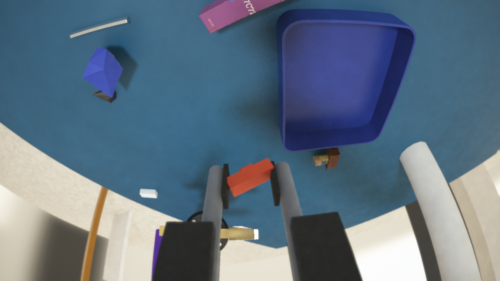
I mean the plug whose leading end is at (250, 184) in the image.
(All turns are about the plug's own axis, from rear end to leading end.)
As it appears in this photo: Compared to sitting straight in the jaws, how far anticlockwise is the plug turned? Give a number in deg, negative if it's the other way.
25
